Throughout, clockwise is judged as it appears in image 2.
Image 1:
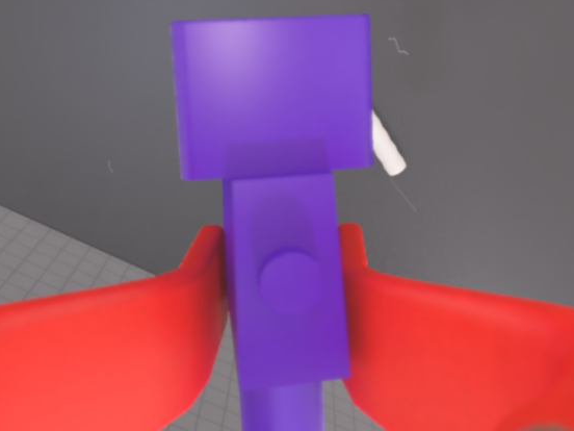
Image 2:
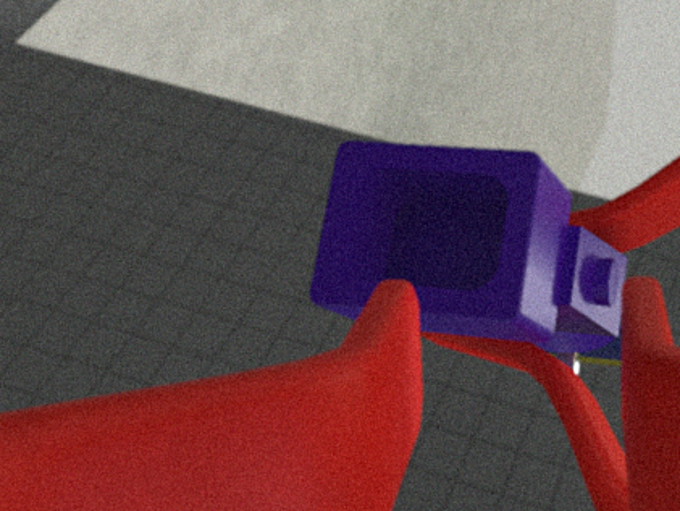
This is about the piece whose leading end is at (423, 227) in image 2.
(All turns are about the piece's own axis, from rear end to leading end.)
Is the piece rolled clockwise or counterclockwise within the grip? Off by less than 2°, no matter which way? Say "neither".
Counterclockwise
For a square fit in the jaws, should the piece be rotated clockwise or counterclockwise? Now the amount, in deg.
Clockwise, 10°
